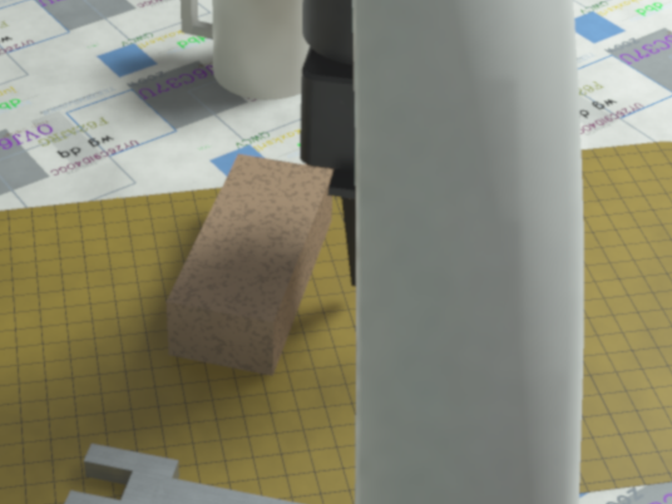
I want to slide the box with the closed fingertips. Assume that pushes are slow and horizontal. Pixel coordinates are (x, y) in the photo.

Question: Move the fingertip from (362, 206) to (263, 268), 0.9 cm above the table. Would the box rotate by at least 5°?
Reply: Yes
